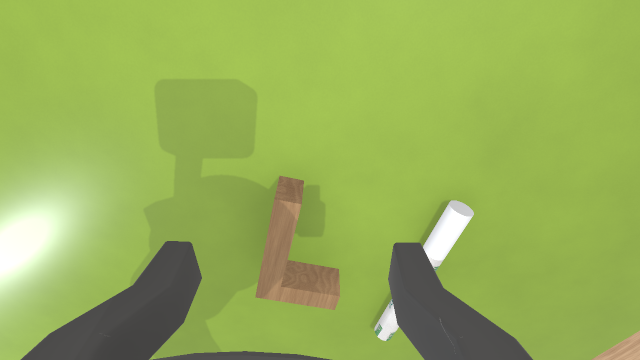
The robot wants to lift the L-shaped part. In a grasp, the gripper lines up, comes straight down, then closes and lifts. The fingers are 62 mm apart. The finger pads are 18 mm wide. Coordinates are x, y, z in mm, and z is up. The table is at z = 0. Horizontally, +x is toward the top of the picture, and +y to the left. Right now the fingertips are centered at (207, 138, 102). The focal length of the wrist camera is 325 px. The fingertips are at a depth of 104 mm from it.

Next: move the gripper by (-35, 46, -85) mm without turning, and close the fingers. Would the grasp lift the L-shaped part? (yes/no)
no

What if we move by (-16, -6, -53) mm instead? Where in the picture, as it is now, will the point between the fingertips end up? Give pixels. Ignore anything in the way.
(317, 204)

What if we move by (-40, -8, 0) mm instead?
(319, 335)

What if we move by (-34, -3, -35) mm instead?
(308, 257)
